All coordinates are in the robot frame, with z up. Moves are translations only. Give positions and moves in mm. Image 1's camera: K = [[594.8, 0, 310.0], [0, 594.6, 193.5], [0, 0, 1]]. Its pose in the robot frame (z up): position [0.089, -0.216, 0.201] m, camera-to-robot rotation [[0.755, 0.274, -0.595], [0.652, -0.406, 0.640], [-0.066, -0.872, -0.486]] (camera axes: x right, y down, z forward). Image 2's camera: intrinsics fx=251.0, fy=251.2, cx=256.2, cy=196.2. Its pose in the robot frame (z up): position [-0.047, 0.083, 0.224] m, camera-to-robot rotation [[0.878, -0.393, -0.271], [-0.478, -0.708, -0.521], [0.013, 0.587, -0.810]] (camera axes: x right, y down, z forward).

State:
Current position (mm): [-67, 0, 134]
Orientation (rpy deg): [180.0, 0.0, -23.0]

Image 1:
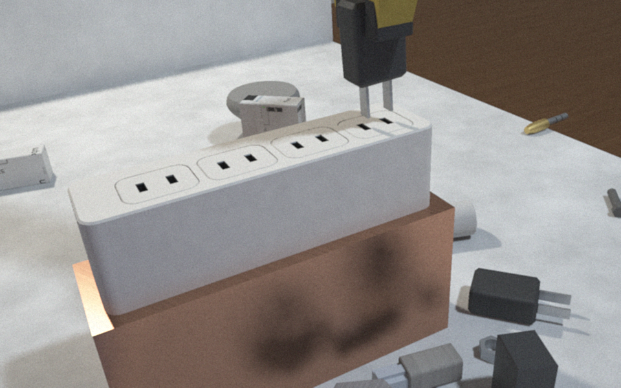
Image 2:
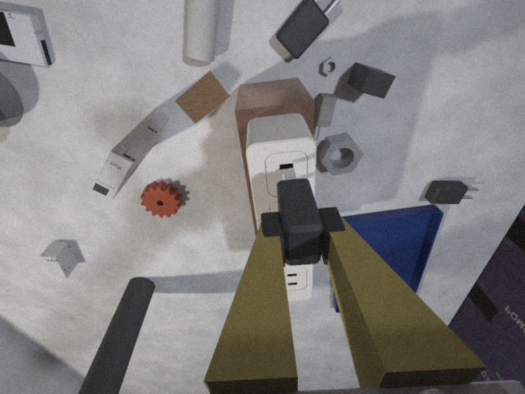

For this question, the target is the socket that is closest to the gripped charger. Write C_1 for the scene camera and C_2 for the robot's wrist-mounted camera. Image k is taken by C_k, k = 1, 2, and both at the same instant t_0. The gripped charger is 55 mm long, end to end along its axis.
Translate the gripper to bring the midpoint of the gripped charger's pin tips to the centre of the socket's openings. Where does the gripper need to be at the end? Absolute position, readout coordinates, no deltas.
[-68, 0, 129]
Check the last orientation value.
[180.0, 0.0, -23.0]
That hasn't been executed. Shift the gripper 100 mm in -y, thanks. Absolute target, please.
[-67, -100, 134]
